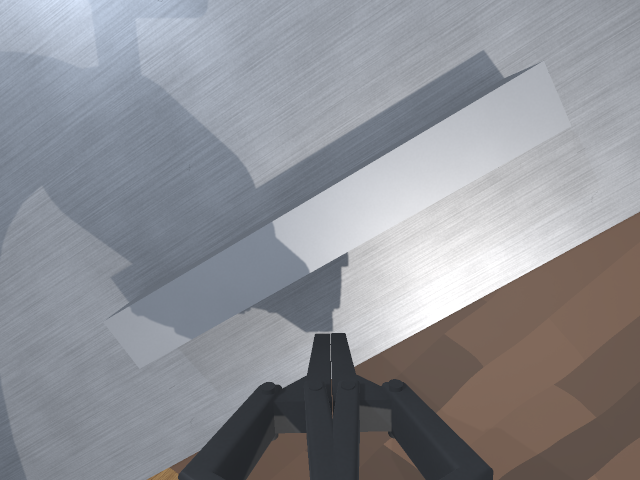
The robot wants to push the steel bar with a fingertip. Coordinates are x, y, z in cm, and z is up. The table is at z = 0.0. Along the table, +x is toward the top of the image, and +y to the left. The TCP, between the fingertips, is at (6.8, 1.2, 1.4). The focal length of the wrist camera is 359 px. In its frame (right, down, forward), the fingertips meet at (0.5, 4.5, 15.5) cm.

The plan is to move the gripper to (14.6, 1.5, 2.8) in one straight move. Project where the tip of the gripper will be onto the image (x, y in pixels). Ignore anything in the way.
(324, 159)

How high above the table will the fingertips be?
2.8 cm

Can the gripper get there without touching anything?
No.

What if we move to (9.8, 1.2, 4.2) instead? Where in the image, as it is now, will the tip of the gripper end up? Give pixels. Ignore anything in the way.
(332, 306)
